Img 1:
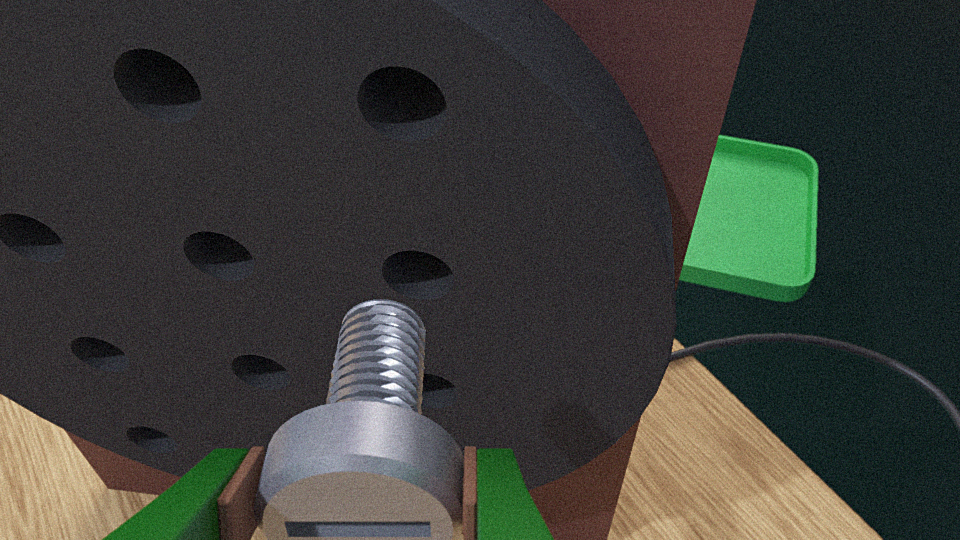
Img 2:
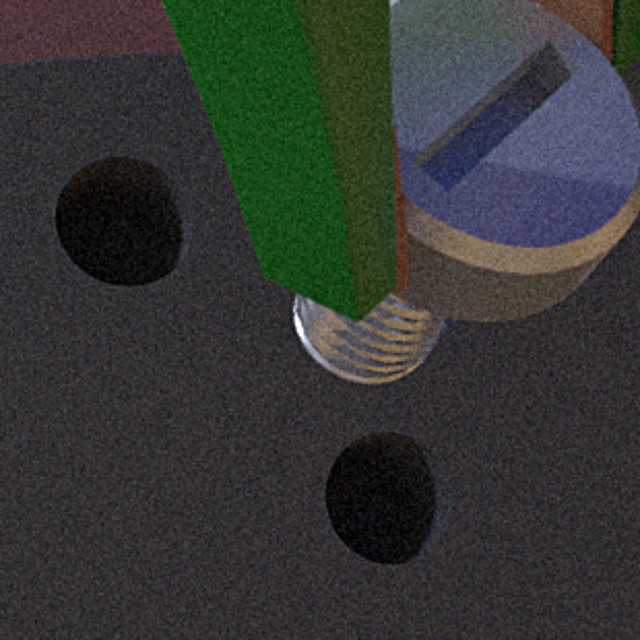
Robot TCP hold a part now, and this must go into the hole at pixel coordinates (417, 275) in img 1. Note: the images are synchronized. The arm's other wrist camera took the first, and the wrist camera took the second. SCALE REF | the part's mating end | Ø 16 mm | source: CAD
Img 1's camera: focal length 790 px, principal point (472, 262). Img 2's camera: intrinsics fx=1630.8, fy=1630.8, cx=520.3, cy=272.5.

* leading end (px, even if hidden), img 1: (383, 328)
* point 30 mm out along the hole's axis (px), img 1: (391, 385)
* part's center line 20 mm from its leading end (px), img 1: (373, 412)
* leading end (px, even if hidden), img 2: (361, 321)
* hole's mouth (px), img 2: (389, 497)
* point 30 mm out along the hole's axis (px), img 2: (480, 453)
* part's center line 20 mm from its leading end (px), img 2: (421, 231)
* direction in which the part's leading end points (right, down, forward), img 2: [-0.37, 0.47, 0.80]
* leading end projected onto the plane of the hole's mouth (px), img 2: (285, 383)
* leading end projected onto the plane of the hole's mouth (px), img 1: (414, 215)
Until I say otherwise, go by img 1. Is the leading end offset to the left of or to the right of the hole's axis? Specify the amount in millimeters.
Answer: 4.1 mm left
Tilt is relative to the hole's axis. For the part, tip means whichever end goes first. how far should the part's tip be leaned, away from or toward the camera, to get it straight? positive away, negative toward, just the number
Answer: -10°
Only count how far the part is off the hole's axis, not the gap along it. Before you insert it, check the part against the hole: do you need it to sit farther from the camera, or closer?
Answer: Farther
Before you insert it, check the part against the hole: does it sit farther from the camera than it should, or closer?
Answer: Closer
